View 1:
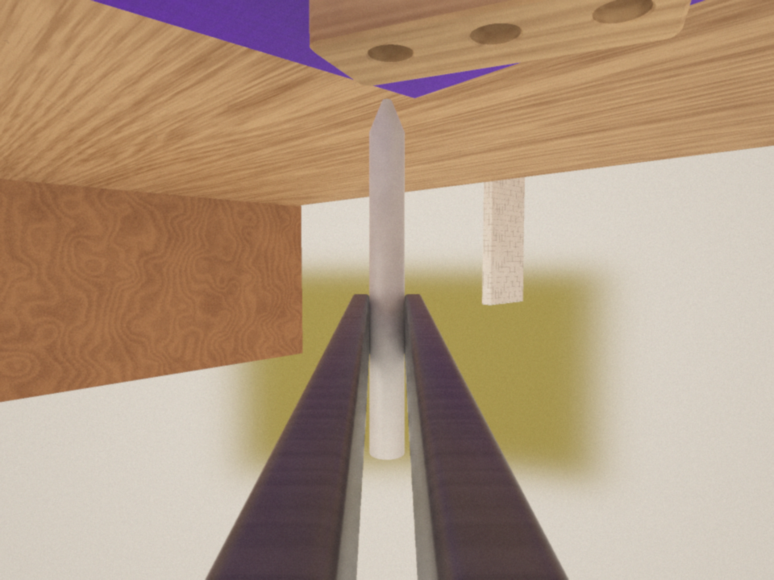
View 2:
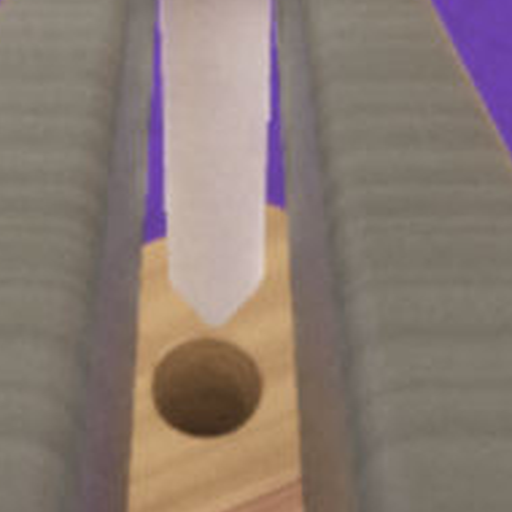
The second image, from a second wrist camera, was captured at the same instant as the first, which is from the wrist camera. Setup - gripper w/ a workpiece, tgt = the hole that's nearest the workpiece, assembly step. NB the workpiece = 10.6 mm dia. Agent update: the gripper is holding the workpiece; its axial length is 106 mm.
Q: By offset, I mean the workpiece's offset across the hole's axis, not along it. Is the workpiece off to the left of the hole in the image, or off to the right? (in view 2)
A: It's off to the right.
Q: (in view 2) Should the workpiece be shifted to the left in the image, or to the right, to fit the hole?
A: It should be shifted to the left.
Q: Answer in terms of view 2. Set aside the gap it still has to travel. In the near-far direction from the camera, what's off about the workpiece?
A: It's too far from the camera.
